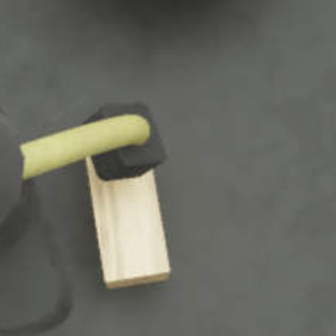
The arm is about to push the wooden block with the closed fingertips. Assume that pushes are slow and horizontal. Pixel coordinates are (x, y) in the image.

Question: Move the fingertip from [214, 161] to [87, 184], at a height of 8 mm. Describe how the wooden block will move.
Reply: It slides, and turns counterclockwise by about 50° (seen from above).
